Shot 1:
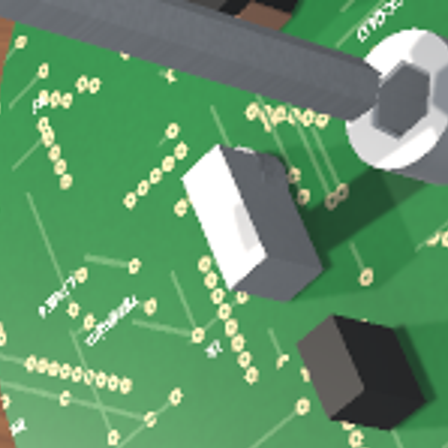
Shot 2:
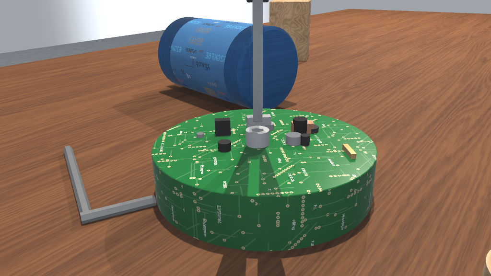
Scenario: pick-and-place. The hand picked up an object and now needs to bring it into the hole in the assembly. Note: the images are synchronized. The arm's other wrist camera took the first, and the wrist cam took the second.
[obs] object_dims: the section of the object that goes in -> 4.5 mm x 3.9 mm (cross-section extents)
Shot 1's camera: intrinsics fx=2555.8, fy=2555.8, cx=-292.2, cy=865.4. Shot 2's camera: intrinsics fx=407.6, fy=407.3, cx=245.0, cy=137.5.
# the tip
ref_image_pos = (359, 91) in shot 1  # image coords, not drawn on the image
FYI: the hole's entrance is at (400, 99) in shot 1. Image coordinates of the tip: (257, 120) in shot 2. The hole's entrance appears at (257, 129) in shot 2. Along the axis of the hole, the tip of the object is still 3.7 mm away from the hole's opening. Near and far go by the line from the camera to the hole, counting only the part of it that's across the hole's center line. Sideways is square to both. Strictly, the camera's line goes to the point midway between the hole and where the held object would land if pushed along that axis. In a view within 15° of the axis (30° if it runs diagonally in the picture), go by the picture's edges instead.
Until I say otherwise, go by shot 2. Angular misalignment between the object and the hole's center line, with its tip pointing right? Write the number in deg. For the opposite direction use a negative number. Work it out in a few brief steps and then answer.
Tip at (257, 120)
30 mm back along its center line: (257, 47)
If it were straight, that would be at (257, 47)
The difference has a component of 0.0 px left
At about 2.59 px/mm, that's 0.0 / 2.59 = 0.0 mm
Its back end leans asin(0.0 / 30) = 0° that way
So: 0
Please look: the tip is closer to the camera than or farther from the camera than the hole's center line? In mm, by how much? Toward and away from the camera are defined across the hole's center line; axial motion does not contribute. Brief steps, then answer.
Shot 2: tip at (257, 120), hole at (257, 129)
Shot 1: tip at (359, 91), hole at (400, 99)
Let g be the gap along the axis, d the offset away from shot 2's camera, and s the offset to the right in shot 2
s ≈ 0.2 mm
In shot 2 it looks 3.7 mm out along the axis: 0.94 g + 0.35 d = 3.7
In shot 1 it looks 0.3 mm across the axis (down is positive): 0.72 d - 0.7 s = 0.3
Solving: g = 3.7 mm, d = 0.6 mm
So: Farther, 0.6 mm
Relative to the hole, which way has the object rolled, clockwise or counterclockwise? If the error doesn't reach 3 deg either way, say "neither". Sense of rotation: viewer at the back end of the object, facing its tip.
Clockwise
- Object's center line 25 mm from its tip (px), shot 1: (112, 13)
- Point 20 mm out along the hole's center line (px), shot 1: (211, 39)
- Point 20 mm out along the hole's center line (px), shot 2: (257, 82)
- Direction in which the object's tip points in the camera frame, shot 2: [0.01, 0.93, 0.37]
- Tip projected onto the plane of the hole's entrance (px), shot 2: (257, 129)
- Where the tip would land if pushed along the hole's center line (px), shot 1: (393, 101)
